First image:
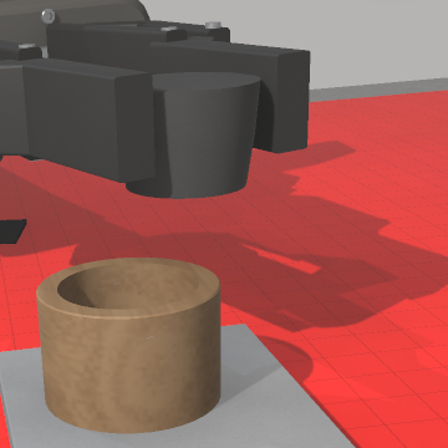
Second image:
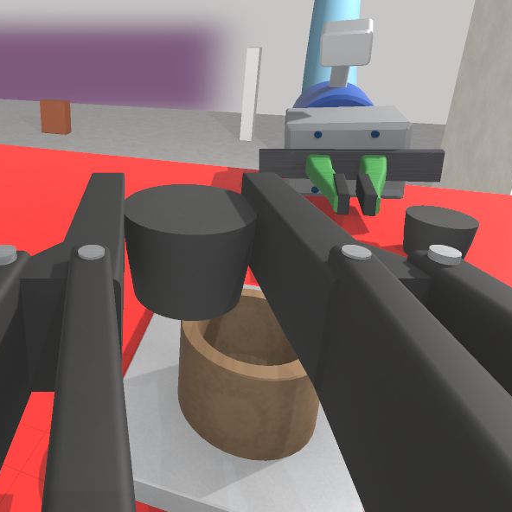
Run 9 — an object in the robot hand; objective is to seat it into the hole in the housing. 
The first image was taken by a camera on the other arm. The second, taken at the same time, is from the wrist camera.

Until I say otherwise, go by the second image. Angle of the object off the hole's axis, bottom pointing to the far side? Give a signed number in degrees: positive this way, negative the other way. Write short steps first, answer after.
If it were straight, the object would be seen about 58° from end-on
It's seen about 58° from end-on
Its upper end leans 58 - 58 = 0°
Answer: 0
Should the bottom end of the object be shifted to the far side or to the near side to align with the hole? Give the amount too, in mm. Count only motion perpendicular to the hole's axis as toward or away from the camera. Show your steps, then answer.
The second image: bottom at [186, 287], hole at [251, 326]
The first image: bottom at [185, 184], hole at [127, 284]
Let g be the gap along the axis, d the offset away from the second image's camera, and s the offset to the right in the second image
s ≈ -20.1 mm
In the second image it looks 6.9 mm out along the axis: 0.81 g + 0.58 d + 0.05 s = 6.9
In the first image it looks 24.5 mm out along the axis: 0.95 g - 0.31 d - 0.09 s = 24.5
Solving: g = 19.5 mm, d = -13.6 mm
Answer: Far side, 13.6 mm
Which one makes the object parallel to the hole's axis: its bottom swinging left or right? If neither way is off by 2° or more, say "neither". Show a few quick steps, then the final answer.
Bottom at [186, 287]
20 mm back along its center line: [188, 223]
If it were straight, that would be at [189, 223]
The difference has a component of 1.3 px left
At about 3.7 px/mm, that's 1.3 / 3.7 = 0.4 mm
Its upper end leans asin(0.4 / 20) = 1° that way, so its bottom points right
Answer: neither
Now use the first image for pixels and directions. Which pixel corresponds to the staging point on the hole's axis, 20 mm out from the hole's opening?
[124, 204]
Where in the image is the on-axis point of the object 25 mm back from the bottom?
[185, 82]
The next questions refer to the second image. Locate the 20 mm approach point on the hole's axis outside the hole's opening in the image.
[257, 271]
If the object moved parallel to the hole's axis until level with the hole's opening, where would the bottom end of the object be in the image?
[183, 344]
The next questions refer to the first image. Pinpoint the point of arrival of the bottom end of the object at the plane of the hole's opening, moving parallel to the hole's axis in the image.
[186, 258]
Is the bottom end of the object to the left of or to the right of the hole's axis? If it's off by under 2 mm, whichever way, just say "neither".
Right
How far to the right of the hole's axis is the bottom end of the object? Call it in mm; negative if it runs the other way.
15.1
